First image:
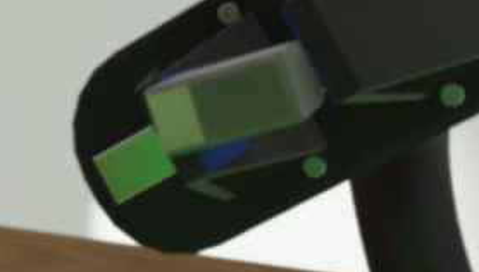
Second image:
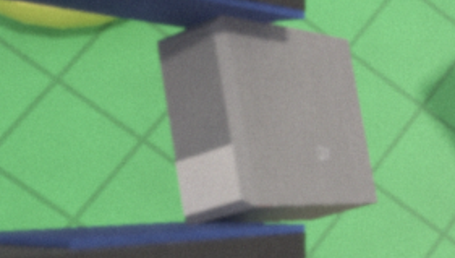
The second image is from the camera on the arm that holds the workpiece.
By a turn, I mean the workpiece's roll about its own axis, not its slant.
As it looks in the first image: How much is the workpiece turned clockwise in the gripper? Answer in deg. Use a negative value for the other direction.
+13

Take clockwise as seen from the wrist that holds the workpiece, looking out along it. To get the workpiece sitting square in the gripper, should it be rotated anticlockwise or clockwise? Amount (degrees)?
Clockwise, 13°
